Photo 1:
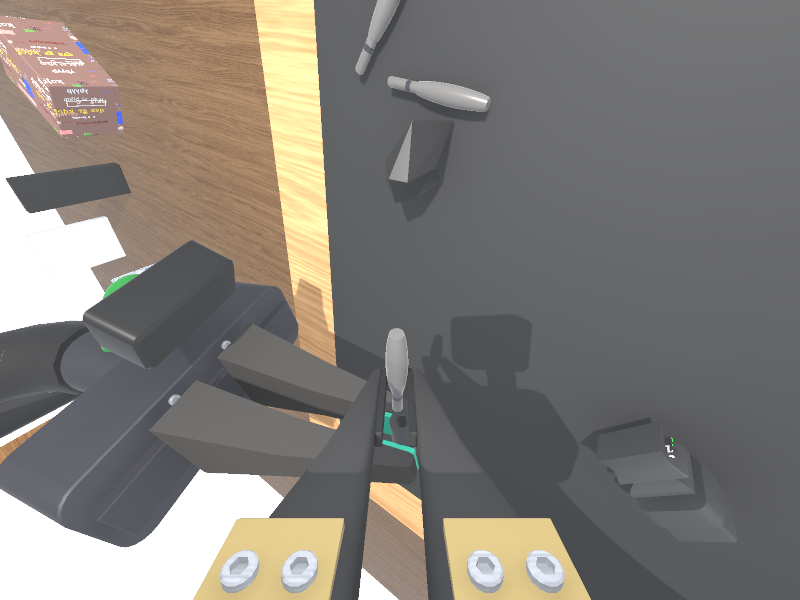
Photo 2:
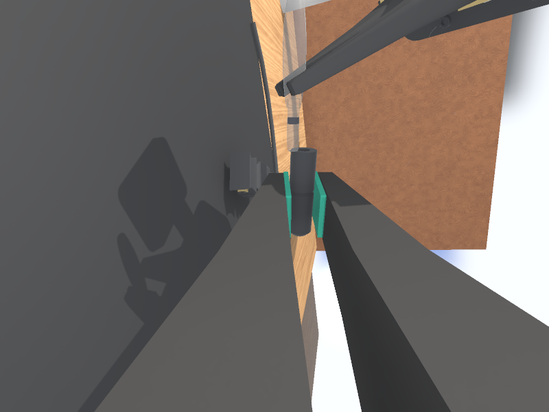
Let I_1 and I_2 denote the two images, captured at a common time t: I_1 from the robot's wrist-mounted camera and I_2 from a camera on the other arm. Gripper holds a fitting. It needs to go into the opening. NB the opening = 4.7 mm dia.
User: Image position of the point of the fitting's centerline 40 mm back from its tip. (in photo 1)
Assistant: (396, 346)

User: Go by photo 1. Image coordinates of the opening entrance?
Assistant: (402, 421)

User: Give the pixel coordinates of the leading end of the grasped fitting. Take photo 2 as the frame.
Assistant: (292, 151)

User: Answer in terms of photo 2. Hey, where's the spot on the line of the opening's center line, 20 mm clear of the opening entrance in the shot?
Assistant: (307, 91)

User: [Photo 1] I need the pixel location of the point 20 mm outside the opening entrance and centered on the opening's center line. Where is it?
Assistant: (399, 395)

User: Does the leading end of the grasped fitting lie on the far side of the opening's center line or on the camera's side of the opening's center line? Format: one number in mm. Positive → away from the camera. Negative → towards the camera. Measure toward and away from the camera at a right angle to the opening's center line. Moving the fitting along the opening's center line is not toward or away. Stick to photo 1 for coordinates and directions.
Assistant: 5.4

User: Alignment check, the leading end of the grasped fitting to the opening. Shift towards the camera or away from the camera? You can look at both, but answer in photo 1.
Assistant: Towards

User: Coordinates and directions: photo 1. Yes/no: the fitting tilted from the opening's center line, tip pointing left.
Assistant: Yes

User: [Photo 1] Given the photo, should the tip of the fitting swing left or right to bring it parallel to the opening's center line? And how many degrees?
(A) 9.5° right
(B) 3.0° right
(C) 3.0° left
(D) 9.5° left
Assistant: B

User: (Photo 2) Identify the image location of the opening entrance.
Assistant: (303, 149)

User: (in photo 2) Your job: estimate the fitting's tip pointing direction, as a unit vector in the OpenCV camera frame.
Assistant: [0.01, 0.93, 0.36]

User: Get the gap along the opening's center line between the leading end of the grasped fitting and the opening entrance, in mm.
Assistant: 0.2 mm

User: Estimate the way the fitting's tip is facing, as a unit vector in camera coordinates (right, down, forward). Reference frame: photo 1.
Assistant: [0.00, 0.72, 0.69]

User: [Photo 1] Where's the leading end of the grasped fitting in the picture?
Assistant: (397, 408)

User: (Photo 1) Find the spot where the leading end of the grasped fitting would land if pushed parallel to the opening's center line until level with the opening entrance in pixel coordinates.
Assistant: (397, 408)

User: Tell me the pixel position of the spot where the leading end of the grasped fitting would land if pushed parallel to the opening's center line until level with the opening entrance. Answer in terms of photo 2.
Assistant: (292, 151)

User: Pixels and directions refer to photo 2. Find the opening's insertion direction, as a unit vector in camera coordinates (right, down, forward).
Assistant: [-0.01, 0.92, 0.40]

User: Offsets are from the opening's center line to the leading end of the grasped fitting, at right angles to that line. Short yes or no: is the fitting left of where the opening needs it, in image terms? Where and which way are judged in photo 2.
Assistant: Yes

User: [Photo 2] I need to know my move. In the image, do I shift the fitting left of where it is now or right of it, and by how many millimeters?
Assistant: Right of it, 4.0 mm
